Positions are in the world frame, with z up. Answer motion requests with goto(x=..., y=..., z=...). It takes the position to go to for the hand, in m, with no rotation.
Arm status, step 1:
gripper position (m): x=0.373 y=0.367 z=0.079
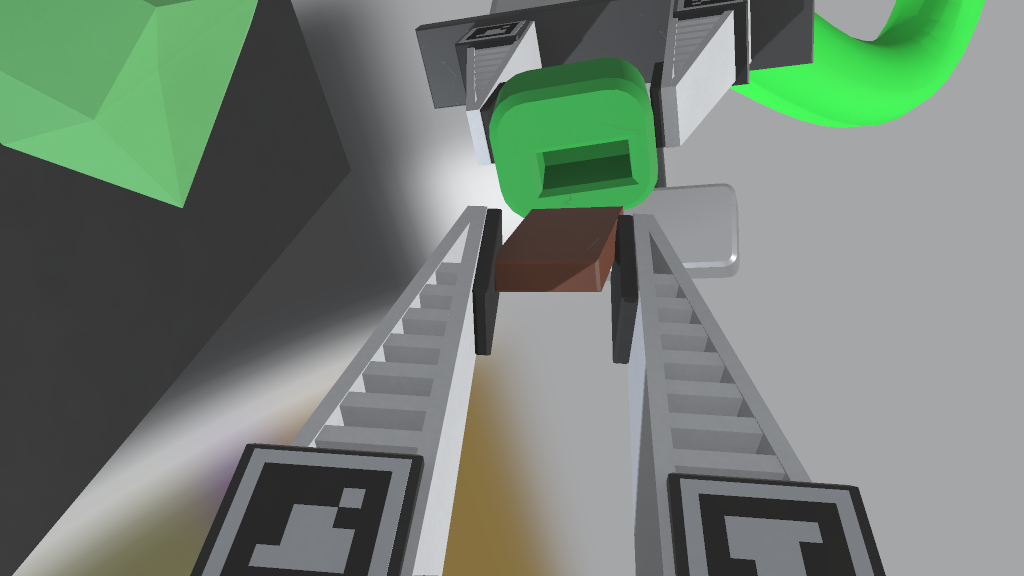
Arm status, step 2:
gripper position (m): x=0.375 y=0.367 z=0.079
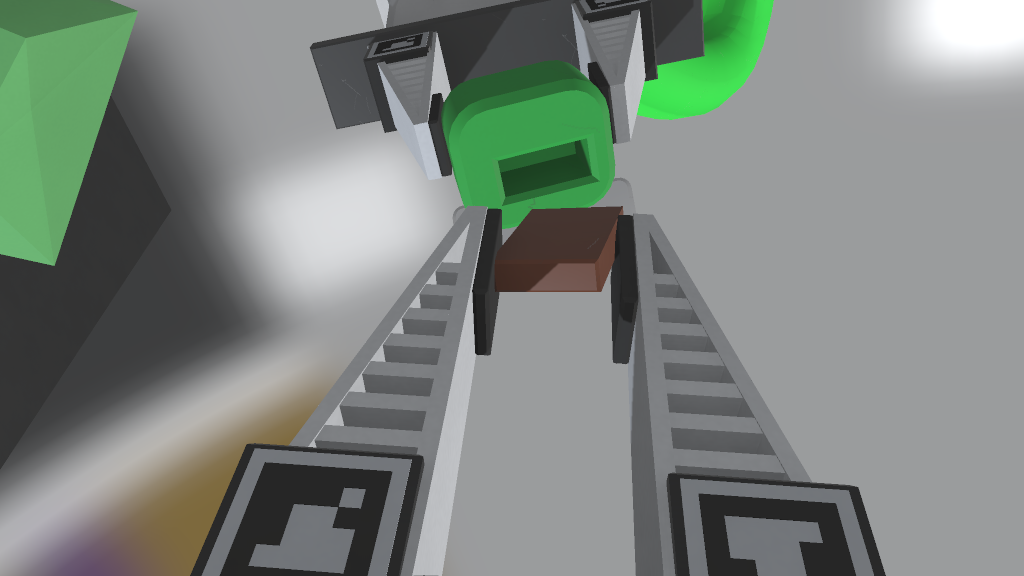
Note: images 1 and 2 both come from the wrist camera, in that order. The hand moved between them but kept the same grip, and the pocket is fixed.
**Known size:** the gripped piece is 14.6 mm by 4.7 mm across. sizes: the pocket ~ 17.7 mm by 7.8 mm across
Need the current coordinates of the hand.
x=0.375 y=0.367 z=0.079
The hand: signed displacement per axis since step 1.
x=0.002 y=0.000 z=0.000
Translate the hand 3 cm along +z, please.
goto(x=0.375, y=0.367, z=0.109)
